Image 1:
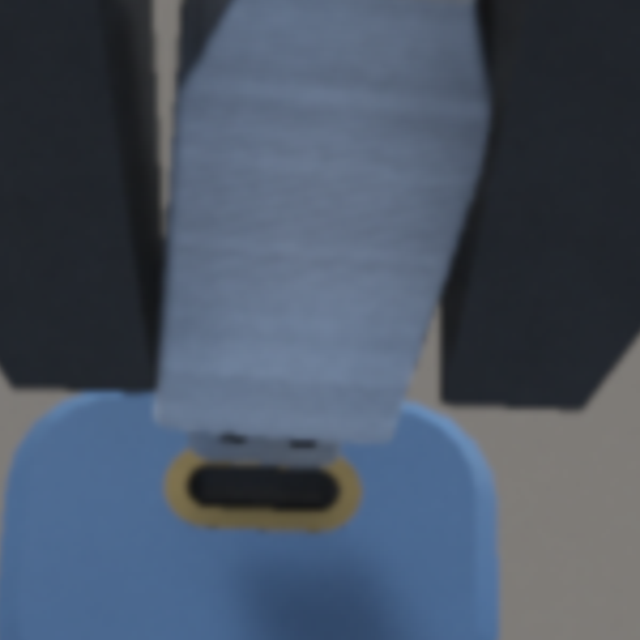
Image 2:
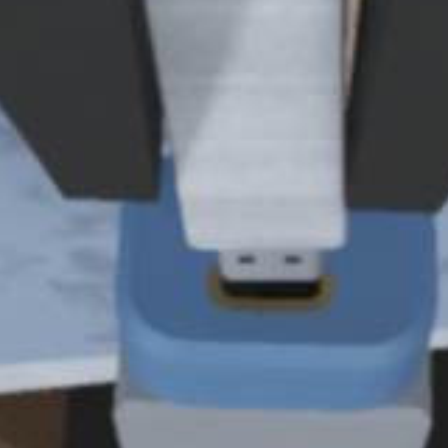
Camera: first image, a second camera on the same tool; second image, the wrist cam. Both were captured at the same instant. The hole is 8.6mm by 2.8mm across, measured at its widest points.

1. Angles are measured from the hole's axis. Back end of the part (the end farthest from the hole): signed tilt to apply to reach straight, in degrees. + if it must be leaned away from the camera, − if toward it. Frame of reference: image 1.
4.2°
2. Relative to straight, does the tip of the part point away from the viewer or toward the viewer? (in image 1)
away
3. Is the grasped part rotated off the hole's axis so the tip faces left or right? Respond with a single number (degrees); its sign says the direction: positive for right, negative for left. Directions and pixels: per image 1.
-3.7
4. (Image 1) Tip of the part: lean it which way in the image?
Right
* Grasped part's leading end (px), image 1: [264, 444]
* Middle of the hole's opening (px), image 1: [263, 488]
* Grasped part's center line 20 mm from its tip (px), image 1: [299, 261]
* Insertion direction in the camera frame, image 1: [-0.07, 0.39, 0.92]
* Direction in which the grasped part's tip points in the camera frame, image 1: [-0.13, 0.32, 0.94]
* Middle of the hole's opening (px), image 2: [271, 284]
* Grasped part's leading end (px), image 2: [272, 269]
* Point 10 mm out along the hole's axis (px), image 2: [273, 223]
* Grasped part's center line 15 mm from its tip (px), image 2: [262, 154]
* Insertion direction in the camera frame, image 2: [-0.04, 0.42, 0.91]
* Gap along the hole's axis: 3.9 mm
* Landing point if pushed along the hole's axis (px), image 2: [271, 291]
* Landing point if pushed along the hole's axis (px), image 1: [263, 478]
